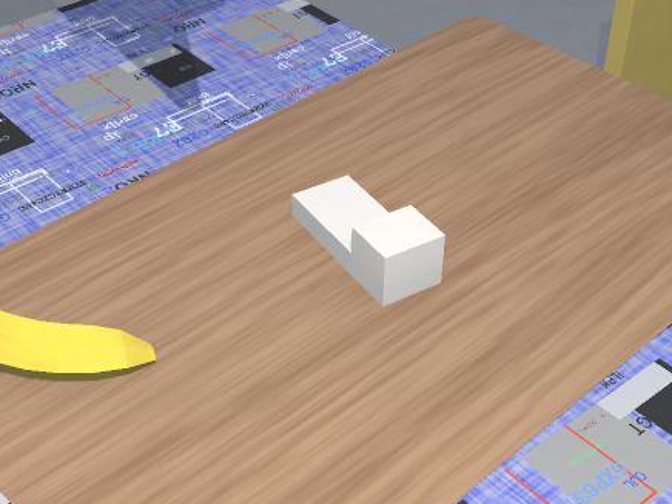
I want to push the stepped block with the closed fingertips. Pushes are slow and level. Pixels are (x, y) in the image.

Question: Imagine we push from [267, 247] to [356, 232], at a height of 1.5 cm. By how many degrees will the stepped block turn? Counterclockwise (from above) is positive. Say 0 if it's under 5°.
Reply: -12
